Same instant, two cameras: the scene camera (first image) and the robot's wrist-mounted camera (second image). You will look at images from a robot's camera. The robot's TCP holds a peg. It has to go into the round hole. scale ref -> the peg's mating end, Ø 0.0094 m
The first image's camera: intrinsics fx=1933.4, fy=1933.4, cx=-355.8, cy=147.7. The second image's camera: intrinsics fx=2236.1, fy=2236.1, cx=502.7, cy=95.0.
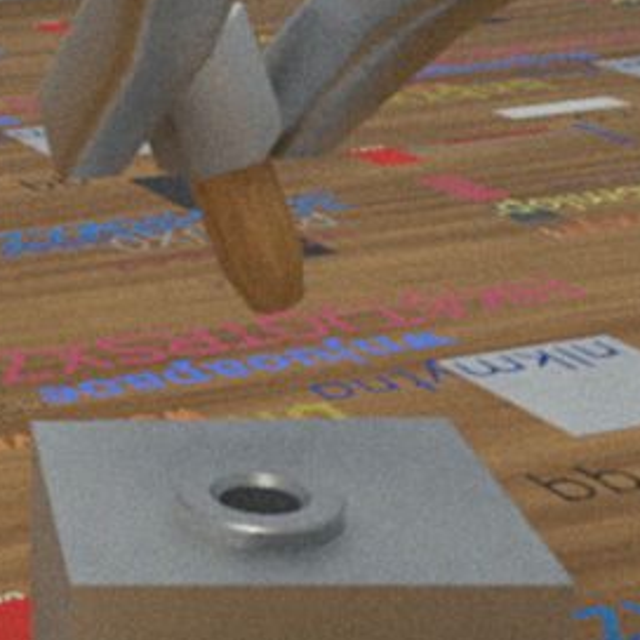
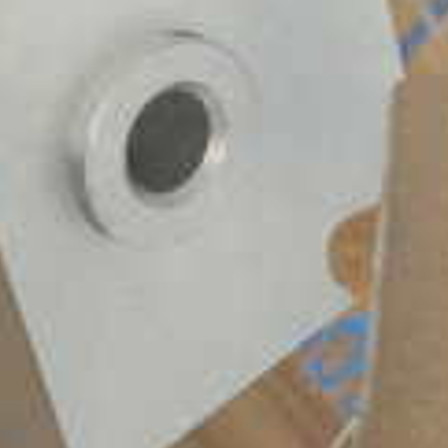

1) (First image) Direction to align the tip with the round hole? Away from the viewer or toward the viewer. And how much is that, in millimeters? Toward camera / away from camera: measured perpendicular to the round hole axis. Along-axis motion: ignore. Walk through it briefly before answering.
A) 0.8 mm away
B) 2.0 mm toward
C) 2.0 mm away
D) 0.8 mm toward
The first image: tip at [276, 298], round hole at [260, 493]
The second image: tip at [361, 252], round hole at [177, 145]
Let g be the gap along the axis, d the offset away from the first image's camera, and s the offset to the right in the first image
s ≈ 1.1 mm
In the first image it looks 22.4 mm out along the axis: 0.91 g + 0.41 d = 22.4
In the second image it looks 2.1 mm across the axis (down is positive): -0.59 d + 0.81 s = 2.1
Solving: g = 25.5 mm, d = -2.0 mm
Answer: C

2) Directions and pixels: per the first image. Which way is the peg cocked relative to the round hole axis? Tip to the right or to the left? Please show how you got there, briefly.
Tip at [276, 298]
20 mm back along its center line: [222, 151]
If it were straight, that would be at [281, 132]
The difference has a component of 58.4 px to the left
At about 9.26 px/mm, that's 58.4 / 9.26 = 6.3 mm
Its rear end leans asin(6.3 / 20) = 18° that way, so its tip points to the right
Answer: Right

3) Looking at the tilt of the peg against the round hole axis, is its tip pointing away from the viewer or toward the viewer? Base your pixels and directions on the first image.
Away

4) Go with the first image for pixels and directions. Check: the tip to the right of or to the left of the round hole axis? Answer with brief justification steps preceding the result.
Tip at [276, 298], round hole at [260, 493]
Gap along the axis ≈ 25.6 mm
Pushed straight in, it lands at [269, 501]
Its miss has a component of 9.8 px to the right
Scale that way ≈ 8.77 px/mm
Offset = 9.8 / 8.77 = 1.1 mm
Answer: Right
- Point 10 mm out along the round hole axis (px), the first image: [262, 416]
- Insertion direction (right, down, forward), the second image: [-0.73, -0.26, 0.63]
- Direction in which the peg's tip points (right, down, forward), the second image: [-0.54, -0.01, 0.84]
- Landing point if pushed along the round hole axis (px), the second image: [159, 164]
